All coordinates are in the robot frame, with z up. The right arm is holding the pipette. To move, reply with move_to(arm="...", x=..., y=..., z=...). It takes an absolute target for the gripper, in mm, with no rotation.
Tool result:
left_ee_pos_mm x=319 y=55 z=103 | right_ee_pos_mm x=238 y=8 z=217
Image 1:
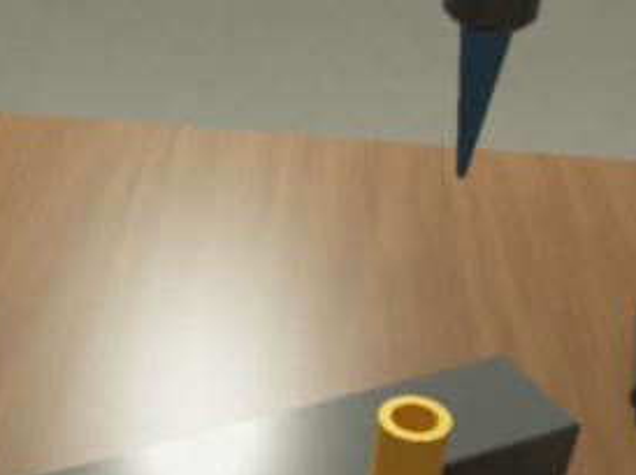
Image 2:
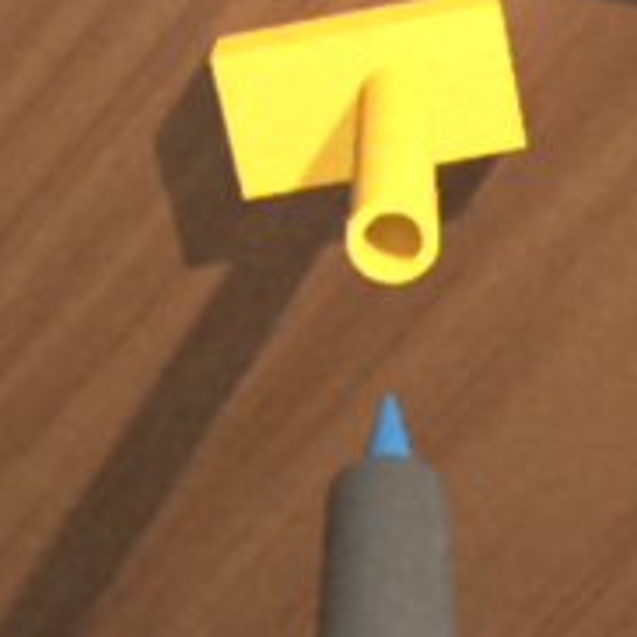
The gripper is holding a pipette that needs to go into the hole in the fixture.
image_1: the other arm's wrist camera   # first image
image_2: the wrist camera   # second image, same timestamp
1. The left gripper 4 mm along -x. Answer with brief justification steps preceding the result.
Now at x=319 y=55 z=103
Move by x=-4 y=0 z=0
x: 319 - 4 = 315
y: 55 + 0 = 55
z: 103 + 0 = 103
Final answer: move_to(arm="left", x=315, y=55, z=103)
